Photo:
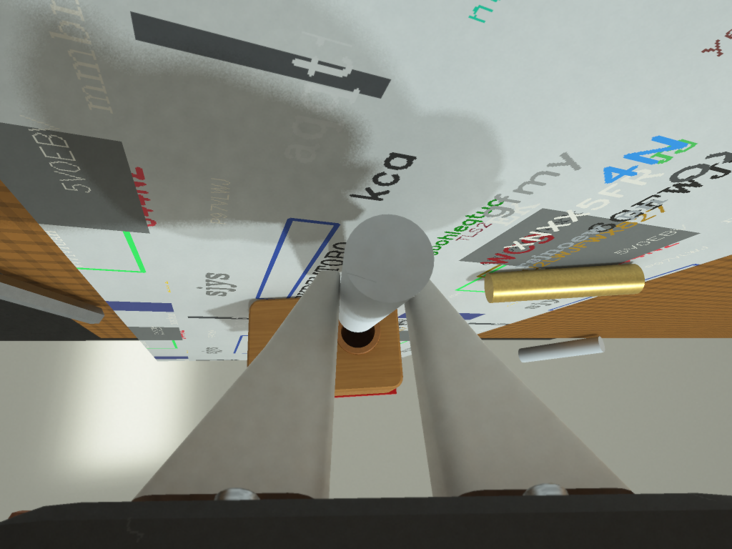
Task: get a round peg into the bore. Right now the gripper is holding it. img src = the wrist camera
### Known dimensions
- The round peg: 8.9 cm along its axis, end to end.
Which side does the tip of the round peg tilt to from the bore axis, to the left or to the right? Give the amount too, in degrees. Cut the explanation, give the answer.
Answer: 4° left
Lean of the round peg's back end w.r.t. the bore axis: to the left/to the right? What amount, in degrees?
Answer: 4° right
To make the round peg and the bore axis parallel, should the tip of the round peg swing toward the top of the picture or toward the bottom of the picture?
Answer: down
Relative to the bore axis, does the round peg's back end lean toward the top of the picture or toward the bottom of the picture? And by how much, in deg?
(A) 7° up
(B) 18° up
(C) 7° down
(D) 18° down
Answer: C
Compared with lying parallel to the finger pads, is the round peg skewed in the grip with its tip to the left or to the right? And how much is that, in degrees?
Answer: 4° left
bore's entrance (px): (357, 330)
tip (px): (358, 311)
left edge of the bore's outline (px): (340, 330)
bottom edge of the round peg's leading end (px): (357, 332)
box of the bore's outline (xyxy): [341, 314, 374, 347]
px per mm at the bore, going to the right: 2.0
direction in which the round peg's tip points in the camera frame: [-0.09, 0.20, 0.98]
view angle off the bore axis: 11°
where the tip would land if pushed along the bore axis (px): (358, 330)
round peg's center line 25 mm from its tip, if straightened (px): (358, 294)
